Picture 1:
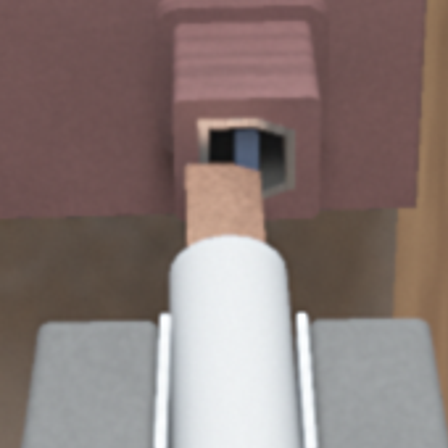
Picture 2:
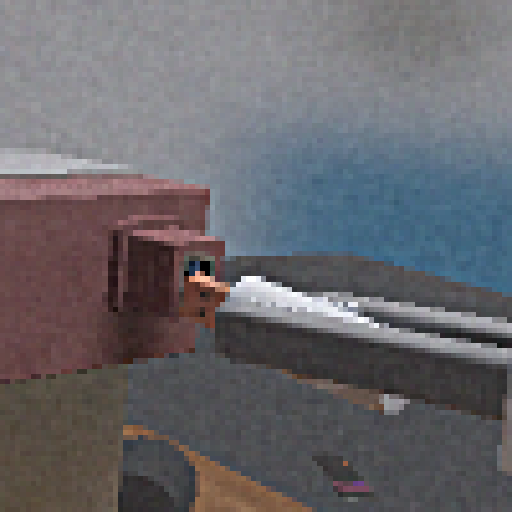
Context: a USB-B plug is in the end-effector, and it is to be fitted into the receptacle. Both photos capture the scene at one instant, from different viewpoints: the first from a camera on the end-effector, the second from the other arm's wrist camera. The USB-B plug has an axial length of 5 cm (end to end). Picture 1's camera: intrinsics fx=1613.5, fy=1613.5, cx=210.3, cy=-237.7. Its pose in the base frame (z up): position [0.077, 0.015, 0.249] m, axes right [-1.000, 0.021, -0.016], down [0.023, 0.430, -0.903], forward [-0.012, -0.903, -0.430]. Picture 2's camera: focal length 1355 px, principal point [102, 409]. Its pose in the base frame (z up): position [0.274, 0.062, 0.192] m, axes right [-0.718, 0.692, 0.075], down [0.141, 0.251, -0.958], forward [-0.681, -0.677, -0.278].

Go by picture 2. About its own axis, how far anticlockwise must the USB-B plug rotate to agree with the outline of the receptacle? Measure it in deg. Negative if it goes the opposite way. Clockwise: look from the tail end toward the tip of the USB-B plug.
0
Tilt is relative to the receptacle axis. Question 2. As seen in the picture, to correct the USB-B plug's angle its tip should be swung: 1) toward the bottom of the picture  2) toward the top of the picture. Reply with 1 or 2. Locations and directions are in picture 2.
1
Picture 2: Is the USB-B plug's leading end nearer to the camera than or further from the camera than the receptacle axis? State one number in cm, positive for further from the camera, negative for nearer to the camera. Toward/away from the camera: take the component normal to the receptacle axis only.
-0.2
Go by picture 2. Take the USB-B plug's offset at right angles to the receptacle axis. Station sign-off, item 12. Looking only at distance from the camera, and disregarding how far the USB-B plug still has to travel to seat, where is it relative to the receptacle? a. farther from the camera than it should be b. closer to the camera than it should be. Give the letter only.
b
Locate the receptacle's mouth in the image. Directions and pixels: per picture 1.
[247, 160]
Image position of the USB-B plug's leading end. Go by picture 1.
[223, 191]
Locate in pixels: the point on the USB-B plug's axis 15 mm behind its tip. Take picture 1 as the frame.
[229, 313]
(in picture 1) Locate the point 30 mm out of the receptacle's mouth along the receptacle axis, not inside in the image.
[261, 394]
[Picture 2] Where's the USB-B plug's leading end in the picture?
[194, 293]
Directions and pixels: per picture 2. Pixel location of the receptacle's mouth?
[197, 278]
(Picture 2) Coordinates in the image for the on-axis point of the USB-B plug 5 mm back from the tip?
[212, 301]
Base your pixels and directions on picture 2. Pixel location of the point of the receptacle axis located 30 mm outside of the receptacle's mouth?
[318, 309]
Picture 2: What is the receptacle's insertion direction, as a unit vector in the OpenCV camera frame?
[-0.69, -0.25, 0.68]
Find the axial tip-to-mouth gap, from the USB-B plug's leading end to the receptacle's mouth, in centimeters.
0.2
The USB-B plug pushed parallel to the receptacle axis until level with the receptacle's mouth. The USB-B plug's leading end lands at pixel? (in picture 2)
[188, 292]
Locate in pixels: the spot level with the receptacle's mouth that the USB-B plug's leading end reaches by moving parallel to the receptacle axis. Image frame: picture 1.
[222, 180]
